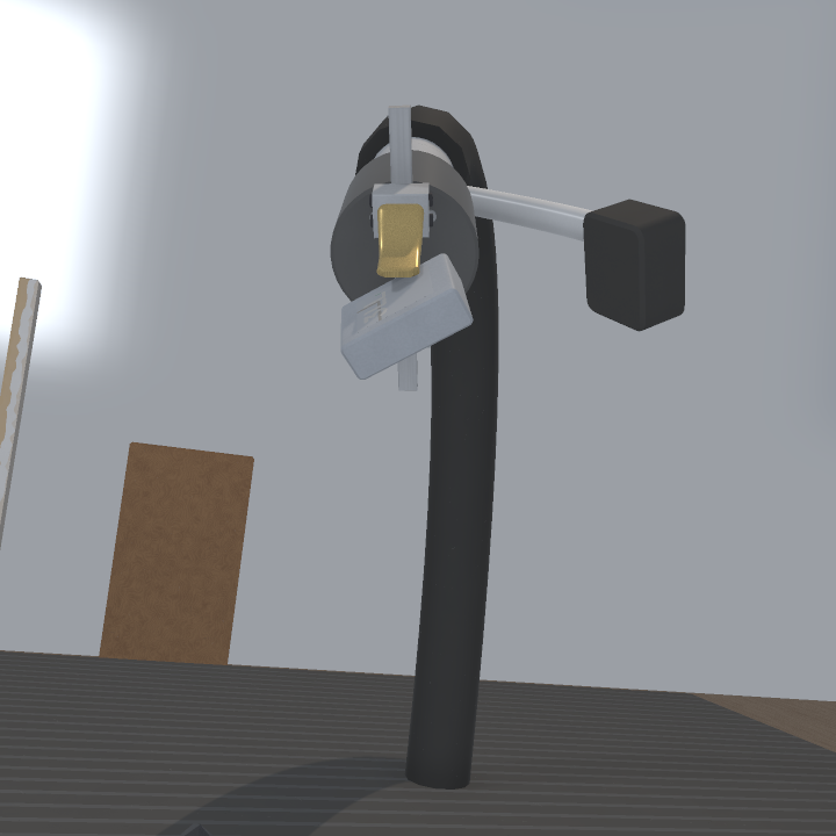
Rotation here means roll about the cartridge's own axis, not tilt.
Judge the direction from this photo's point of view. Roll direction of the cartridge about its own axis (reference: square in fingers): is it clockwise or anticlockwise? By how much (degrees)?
27° anticlockwise

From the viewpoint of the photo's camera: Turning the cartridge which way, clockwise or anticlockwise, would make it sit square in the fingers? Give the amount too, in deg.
27° clockwise
